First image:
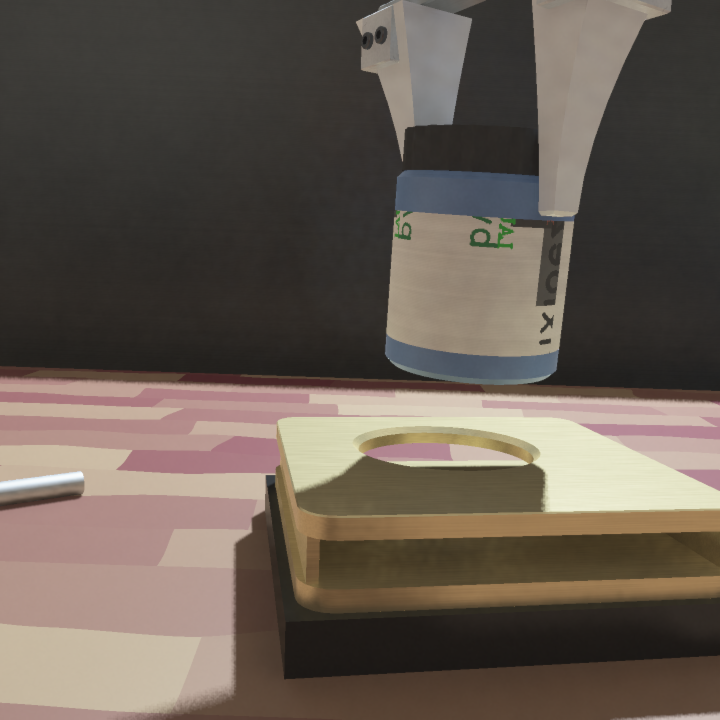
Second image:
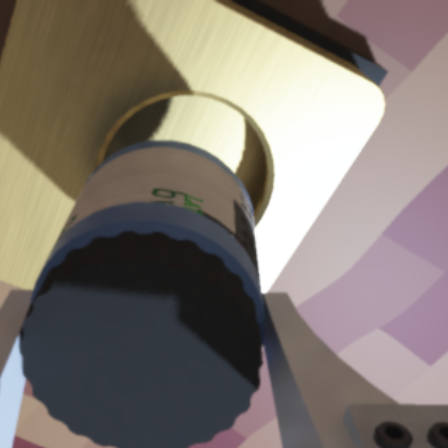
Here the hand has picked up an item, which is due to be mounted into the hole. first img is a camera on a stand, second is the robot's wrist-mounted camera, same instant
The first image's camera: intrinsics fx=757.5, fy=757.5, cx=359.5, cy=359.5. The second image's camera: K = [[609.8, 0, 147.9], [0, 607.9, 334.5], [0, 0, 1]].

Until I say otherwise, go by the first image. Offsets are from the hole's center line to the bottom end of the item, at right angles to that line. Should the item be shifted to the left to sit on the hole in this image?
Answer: Yes

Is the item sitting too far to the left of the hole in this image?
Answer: No

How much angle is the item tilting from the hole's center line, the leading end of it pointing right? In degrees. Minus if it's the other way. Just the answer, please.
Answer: -2

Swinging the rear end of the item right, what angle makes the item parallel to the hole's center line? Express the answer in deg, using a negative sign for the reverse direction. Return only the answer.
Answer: -2

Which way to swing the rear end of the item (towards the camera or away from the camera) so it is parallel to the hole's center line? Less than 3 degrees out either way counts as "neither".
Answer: Away

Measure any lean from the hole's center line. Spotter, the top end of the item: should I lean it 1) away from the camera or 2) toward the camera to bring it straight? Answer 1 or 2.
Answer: 1

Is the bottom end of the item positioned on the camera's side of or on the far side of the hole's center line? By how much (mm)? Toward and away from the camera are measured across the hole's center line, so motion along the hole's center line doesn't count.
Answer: Camera's side, 3.9 mm

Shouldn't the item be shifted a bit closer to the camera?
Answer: No

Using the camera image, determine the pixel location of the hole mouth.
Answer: (445, 445)

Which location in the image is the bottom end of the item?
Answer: (469, 365)

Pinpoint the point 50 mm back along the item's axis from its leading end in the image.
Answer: (484, 202)

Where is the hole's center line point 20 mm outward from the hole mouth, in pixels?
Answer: (448, 384)

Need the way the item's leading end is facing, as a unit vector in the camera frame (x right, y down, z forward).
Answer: [-0.06, 0.98, 0.21]

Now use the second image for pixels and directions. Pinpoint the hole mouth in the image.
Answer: (184, 184)

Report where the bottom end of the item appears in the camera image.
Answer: (164, 226)

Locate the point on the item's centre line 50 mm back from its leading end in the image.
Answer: (148, 315)

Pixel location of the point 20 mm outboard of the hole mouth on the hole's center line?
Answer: (187, 209)

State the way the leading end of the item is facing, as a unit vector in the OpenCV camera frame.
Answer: [0.10, -0.56, 0.82]

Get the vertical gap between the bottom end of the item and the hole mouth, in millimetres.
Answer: 27.2 mm

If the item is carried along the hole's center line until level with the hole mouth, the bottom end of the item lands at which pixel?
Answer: (163, 190)

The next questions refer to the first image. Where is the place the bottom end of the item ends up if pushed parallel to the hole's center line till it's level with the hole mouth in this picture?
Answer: (464, 449)

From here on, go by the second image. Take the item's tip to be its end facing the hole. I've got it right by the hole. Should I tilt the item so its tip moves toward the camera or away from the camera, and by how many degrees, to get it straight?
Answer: Tip toward the camera, 2°

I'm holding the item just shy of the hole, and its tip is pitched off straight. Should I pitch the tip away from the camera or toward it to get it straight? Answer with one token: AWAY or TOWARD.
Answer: TOWARD
